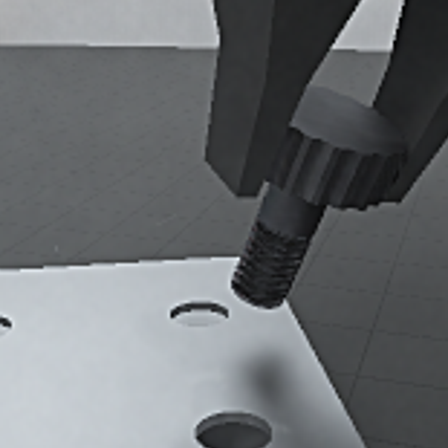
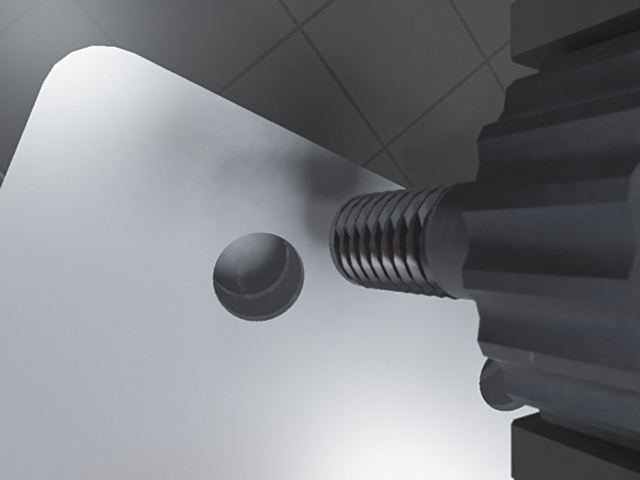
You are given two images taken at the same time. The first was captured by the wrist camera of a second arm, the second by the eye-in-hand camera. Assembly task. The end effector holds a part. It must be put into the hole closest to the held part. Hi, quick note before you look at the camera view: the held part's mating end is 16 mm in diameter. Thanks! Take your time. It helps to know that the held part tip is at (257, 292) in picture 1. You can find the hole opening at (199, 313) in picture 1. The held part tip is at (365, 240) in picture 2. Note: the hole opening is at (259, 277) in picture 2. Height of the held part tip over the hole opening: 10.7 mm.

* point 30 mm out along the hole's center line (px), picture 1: (197, 213)
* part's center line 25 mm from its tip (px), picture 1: (290, 213)
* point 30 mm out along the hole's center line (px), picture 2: (293, 338)
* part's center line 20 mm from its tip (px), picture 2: (456, 240)
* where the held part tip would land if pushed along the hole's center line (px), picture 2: (346, 230)
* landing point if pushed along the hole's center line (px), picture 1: (256, 327)
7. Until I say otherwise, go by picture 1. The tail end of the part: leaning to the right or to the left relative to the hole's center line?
right
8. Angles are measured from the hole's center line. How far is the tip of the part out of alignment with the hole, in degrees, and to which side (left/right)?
18.3 degrees, left
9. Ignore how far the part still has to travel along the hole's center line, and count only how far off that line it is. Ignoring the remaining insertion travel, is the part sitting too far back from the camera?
No.
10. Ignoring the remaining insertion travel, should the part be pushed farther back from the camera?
Yes.
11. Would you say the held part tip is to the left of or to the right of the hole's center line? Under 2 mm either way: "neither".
right
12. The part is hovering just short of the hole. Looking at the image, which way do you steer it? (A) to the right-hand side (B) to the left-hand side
B
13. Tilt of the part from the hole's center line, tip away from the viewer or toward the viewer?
away
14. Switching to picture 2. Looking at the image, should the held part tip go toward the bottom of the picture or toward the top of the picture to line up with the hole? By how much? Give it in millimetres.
down, 8.1 mm
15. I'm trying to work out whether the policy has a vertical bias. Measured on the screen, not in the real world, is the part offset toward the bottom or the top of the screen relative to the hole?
Top
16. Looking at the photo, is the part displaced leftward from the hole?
No
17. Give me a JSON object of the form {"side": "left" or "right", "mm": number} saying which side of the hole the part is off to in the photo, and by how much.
{"side": "right", "mm": 16.5}
